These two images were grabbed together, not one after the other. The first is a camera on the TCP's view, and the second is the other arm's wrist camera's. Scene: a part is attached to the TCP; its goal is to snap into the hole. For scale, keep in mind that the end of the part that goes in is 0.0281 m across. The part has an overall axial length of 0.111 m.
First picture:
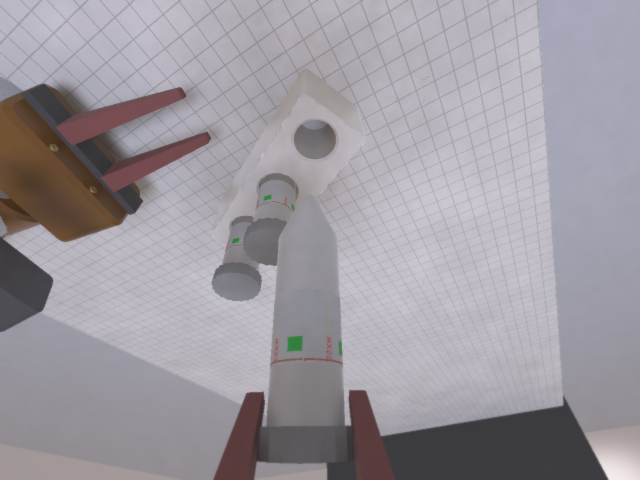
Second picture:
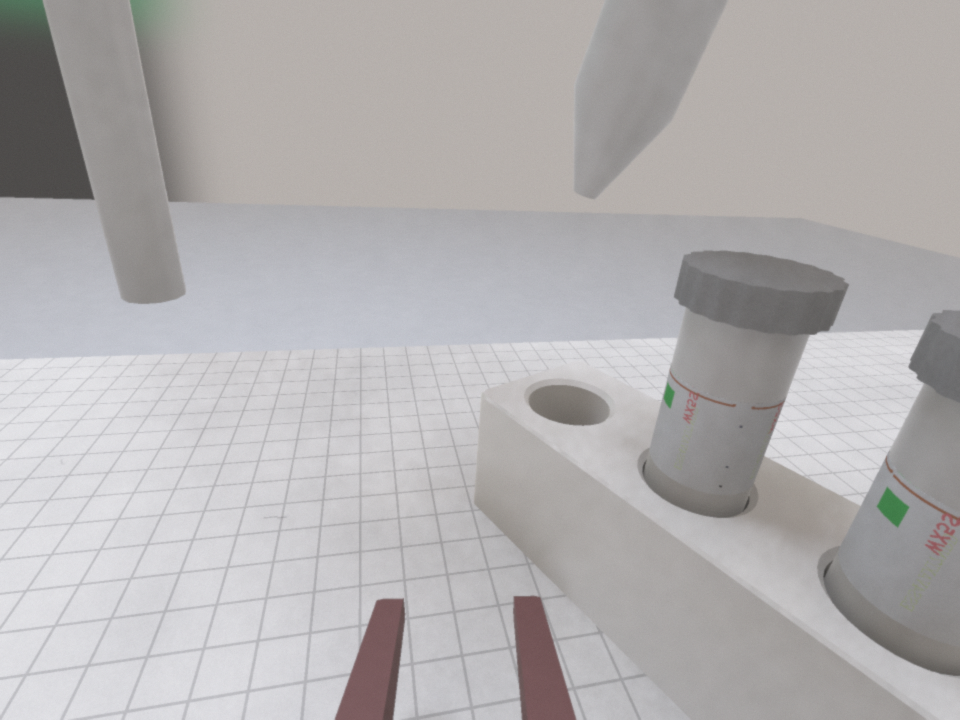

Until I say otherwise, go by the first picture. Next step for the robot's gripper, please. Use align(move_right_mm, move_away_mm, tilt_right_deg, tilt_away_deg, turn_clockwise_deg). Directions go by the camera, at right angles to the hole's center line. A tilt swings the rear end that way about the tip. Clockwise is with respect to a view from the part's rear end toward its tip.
align(3.9, 4.9, 0, -15, 0)
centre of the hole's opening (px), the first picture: [315, 141]
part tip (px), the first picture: [308, 198]
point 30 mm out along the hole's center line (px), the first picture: [315, 164]
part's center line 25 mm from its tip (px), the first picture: [308, 240]
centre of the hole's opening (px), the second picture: [569, 400]
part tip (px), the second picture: [584, 194]
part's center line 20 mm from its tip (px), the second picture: [614, 123]
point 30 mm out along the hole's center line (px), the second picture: [581, 323]
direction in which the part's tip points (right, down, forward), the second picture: [-0.30, 0.81, 0.50]
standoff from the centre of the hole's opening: 71 mm
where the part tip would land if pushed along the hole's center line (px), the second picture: [554, 402]
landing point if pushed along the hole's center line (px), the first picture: [309, 135]
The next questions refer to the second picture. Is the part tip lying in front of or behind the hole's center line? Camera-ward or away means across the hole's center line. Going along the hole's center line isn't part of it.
in front
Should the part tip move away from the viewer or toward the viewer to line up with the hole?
away
